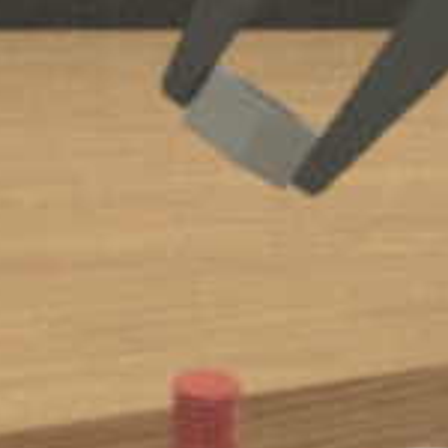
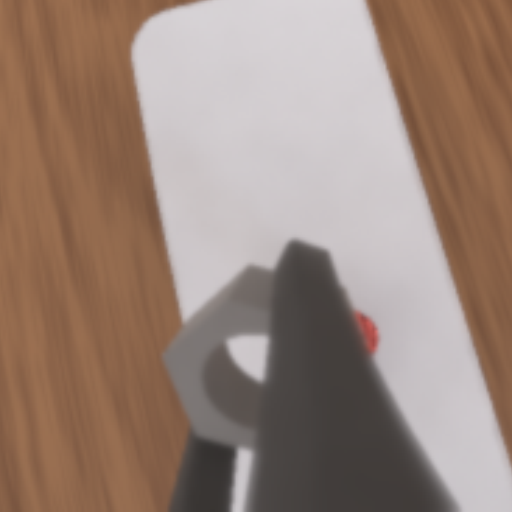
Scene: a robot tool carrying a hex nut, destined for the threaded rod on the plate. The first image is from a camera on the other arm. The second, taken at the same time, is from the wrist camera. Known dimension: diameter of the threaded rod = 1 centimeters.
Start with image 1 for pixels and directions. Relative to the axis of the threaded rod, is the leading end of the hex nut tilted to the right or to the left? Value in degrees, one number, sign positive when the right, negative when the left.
-30.1
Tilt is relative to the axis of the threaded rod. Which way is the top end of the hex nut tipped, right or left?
It's tipped right.
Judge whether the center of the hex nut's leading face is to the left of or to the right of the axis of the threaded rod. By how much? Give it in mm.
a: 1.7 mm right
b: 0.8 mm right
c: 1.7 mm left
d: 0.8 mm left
a
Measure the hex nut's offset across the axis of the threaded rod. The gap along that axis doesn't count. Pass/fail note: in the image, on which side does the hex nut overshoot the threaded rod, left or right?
Right
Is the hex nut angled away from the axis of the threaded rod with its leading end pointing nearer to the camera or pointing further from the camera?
nearer
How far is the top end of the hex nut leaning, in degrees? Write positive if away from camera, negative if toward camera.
+5.0°
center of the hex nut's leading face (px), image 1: (232, 152)
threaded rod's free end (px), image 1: (207, 381)
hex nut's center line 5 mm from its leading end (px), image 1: (252, 121)
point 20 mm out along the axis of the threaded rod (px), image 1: (214, 244)
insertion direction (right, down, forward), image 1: [-0.07, 0.93, 0.36]
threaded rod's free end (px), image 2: (327, 335)
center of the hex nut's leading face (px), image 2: (281, 342)
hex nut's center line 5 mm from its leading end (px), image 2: (270, 366)
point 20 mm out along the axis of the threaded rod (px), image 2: (305, 330)
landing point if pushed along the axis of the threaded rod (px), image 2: (323, 347)
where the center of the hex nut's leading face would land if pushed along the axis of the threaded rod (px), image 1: (220, 382)
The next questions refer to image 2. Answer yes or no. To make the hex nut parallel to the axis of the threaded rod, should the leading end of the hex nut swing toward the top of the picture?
no
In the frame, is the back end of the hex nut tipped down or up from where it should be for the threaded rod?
down
